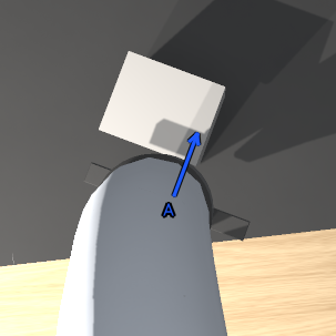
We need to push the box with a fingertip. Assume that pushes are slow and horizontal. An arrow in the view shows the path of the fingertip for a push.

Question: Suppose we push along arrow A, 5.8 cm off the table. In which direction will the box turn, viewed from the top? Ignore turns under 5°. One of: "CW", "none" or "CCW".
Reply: CCW
